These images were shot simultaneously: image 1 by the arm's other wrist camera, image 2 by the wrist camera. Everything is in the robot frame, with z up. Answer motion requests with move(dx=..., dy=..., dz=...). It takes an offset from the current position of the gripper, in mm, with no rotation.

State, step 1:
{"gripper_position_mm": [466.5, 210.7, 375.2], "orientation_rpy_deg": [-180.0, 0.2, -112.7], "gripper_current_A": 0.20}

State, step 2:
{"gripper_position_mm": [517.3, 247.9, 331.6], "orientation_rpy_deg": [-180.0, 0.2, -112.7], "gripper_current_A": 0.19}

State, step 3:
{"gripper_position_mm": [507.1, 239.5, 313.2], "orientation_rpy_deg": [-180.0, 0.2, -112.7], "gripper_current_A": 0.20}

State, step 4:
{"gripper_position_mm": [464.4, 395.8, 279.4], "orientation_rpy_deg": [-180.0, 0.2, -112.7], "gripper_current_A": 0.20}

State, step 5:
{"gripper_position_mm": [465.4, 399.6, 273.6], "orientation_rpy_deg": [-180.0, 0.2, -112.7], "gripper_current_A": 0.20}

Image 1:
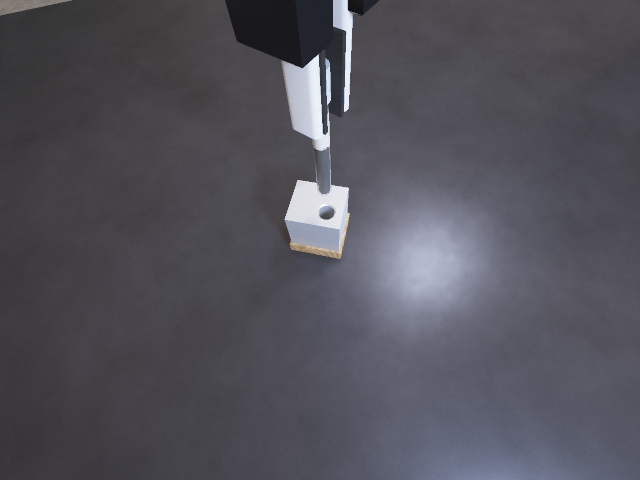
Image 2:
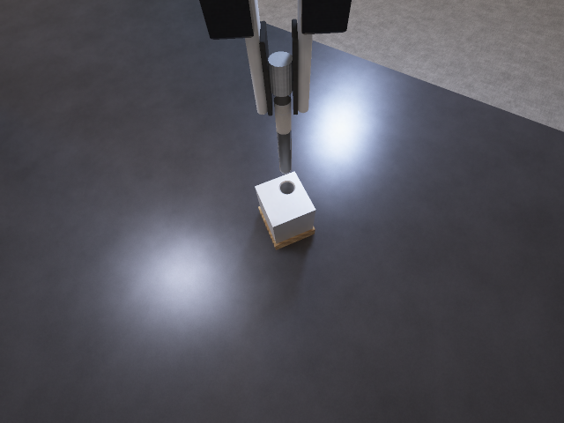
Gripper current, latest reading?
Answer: 0.20 A

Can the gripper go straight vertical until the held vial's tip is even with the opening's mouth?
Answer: move(dx=0.0, dy=0.0, dz=-24.2)

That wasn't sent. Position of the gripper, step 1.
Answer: [466.5, 210.7, 375.2]

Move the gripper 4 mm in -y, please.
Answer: move(dx=0.0, dy=-4.0, dz=0.0)
